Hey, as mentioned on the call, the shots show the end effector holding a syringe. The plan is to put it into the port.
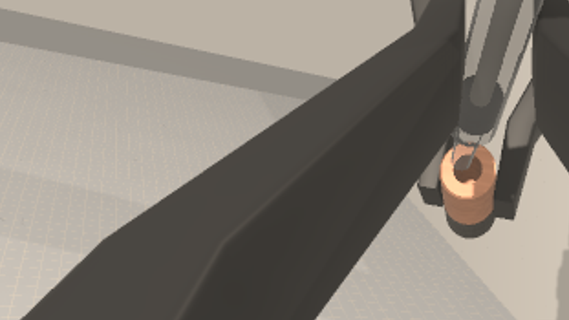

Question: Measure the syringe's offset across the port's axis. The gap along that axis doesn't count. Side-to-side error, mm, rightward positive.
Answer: -1 mm
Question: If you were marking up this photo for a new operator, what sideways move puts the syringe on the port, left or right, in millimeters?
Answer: Right, 1 mm
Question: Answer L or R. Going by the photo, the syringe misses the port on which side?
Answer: L
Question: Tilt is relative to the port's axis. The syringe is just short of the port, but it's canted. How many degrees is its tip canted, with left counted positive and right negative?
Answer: +10°
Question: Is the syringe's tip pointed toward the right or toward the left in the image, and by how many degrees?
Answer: Toward the left, 10°
